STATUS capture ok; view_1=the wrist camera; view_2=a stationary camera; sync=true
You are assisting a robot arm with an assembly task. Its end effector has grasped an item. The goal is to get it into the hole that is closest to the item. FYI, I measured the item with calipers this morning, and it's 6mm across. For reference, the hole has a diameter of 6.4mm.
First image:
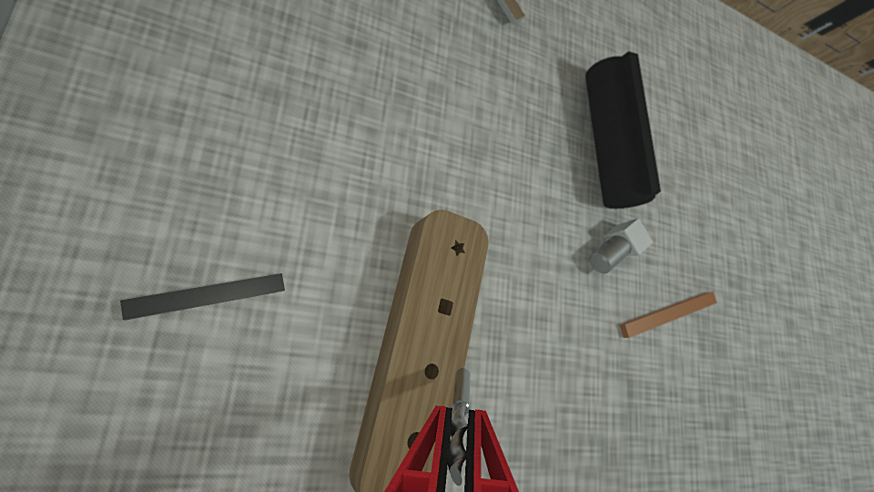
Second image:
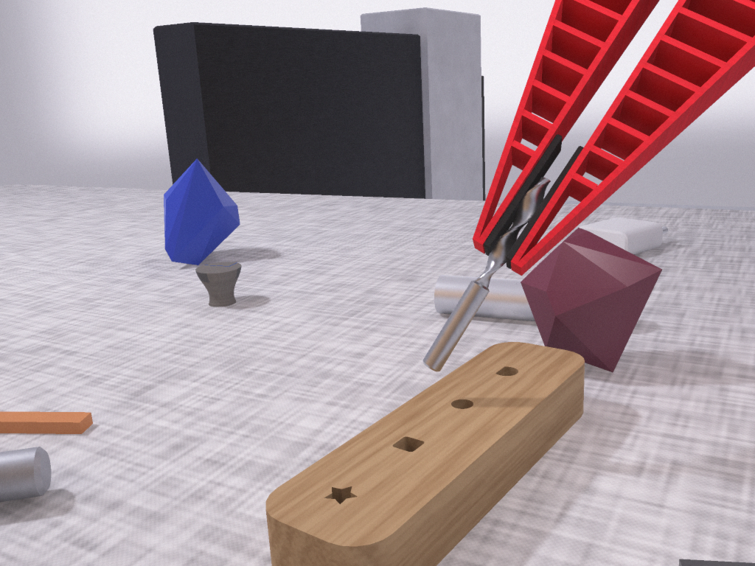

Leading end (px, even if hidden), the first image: (463, 374)
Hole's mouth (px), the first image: (431, 371)
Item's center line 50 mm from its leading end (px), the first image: (457, 447)
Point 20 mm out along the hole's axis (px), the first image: (452, 375)
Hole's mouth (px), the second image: (462, 404)
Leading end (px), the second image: (430, 367)
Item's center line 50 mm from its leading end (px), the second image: (522, 218)
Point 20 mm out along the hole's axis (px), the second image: (460, 338)
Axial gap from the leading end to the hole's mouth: 0.0099 m
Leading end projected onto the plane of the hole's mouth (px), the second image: (431, 398)
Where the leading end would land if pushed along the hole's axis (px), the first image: (452, 372)
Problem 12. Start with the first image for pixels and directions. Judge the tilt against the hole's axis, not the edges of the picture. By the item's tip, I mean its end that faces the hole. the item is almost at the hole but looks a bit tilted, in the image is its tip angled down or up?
its tip is angled up.
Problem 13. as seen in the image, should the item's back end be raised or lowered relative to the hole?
it should be raised.
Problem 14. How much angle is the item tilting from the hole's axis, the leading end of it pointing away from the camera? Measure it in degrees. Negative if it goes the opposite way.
26
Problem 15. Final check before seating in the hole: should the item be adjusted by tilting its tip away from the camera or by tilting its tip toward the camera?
It should be adjusted by tilting its tip 26° toward the camera.
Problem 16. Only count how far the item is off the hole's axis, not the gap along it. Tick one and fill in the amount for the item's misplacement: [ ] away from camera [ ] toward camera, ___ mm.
Away from camera, 9.6 mm
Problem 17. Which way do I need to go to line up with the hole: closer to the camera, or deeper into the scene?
Closer to the camera.
